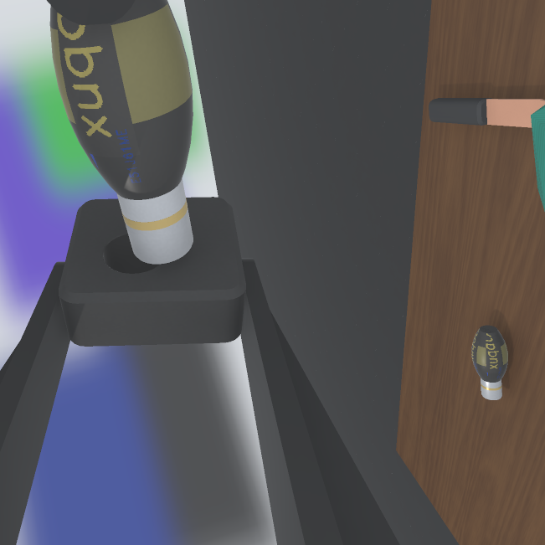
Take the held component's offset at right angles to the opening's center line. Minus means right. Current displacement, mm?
-7.4 mm
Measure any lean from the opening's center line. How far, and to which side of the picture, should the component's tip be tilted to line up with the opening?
8.6° to the left
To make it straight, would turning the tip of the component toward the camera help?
No
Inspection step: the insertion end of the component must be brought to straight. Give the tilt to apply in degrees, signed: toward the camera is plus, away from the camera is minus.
-3.2°
